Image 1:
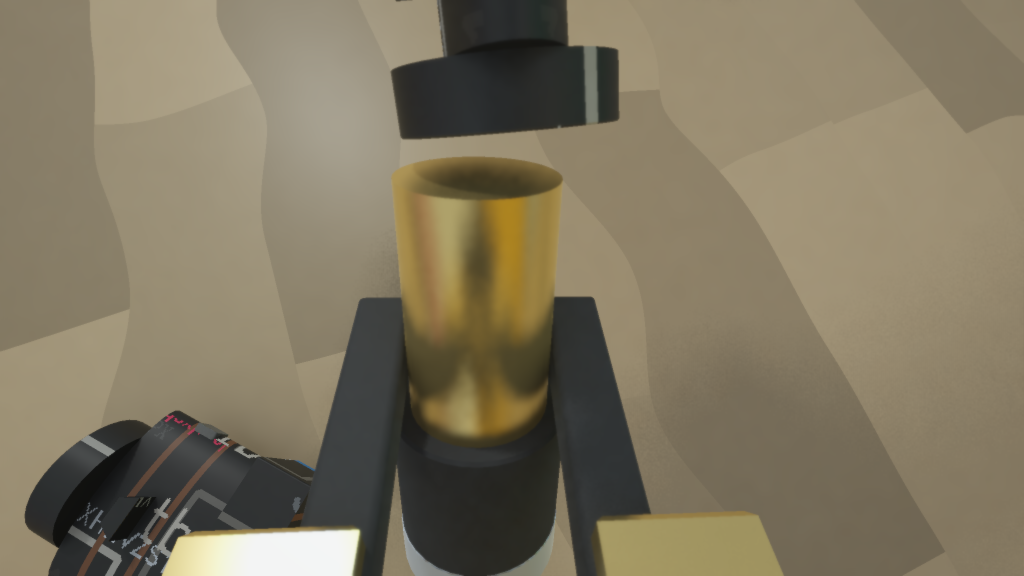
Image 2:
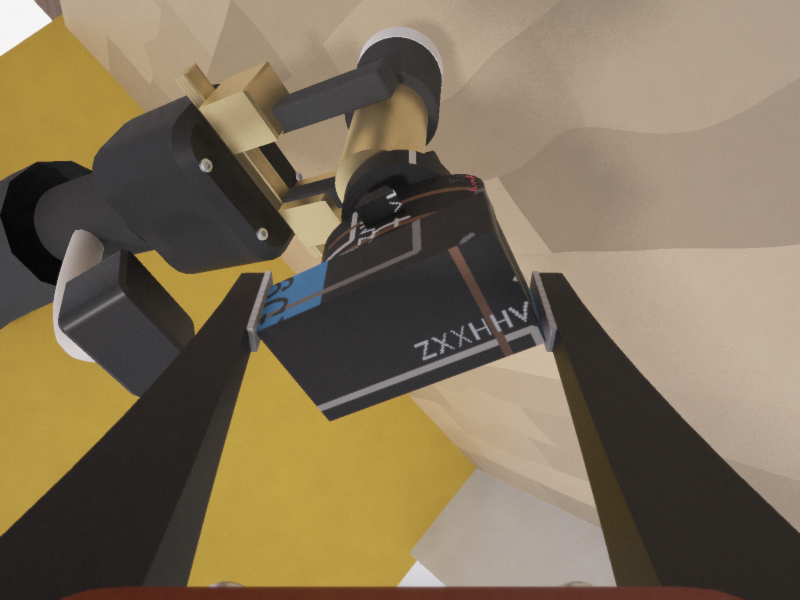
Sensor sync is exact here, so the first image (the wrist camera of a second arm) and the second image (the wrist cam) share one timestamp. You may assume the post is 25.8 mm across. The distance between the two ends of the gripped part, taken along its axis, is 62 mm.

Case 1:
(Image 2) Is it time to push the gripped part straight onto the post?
No. Swing the gripped part's back end 3° to the left and 9° further from the camera, pivoting on its leading end. Move the gripped part 7.8 mm to the left and 0.6 mm nearer to the camera. Then push it straight on.
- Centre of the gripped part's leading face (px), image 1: (509, 129)
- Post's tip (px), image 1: (478, 175)
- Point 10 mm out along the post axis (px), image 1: (477, 105)
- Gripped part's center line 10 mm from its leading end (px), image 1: (504, 60)
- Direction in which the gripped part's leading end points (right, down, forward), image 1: [0.08, 0.94, 0.33]
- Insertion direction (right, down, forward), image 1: [-0.03, 0.89, 0.46]
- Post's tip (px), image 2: (377, 187)
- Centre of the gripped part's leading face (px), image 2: (401, 204)
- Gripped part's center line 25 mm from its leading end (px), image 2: (401, 248)
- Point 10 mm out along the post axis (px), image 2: (374, 206)
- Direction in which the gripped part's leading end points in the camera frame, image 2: [0.00, -0.59, 0.81]
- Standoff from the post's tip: 5.8 mm
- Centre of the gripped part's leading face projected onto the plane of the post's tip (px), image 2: (403, 193)
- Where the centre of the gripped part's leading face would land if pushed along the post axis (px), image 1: (508, 166)
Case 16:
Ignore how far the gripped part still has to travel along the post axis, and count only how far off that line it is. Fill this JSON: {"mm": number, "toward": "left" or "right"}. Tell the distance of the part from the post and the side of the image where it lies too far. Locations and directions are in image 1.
{"mm": 4.8, "toward": "right"}
